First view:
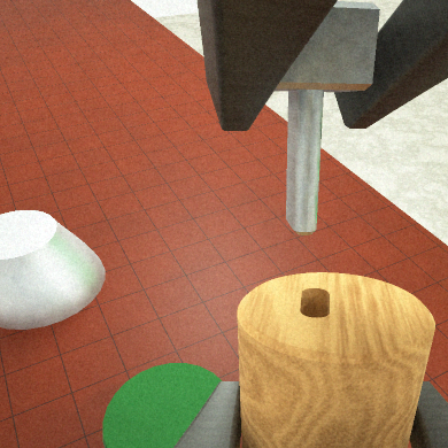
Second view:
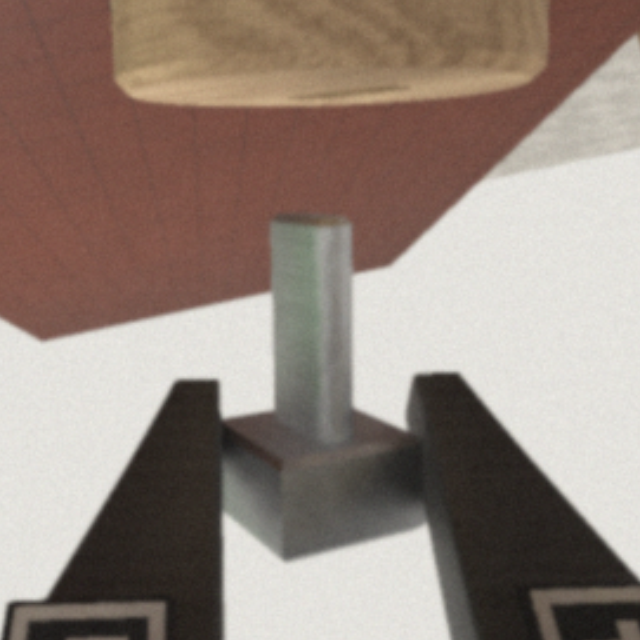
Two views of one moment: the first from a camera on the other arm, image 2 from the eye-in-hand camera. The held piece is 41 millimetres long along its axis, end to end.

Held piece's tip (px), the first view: [300, 227]
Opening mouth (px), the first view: [315, 301]
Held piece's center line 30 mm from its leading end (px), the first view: [305, 77]
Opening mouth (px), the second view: [345, 93]
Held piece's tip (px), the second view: [309, 215]
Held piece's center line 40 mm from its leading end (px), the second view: [313, 514]
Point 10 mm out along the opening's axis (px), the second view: [346, 184]
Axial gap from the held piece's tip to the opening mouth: 13.9 mm
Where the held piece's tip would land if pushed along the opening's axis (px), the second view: [307, 102]
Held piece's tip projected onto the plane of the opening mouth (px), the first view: [297, 283]
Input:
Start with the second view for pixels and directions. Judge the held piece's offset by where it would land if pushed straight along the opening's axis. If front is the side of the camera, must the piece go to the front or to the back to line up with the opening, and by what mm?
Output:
To the front, 10.9 mm.
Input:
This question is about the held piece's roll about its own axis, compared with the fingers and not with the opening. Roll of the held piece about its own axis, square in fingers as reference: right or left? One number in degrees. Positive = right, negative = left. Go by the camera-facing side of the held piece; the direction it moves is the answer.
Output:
25
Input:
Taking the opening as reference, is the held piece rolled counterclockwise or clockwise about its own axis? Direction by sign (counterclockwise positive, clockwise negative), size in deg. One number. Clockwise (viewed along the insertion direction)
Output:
13
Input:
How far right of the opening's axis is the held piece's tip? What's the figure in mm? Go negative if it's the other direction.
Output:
-4.4
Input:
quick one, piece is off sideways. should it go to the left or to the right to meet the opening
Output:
to the right
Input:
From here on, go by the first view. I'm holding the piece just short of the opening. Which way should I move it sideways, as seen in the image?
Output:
Right.
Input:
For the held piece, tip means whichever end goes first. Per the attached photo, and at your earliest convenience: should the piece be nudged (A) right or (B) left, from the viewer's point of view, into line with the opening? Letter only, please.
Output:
A
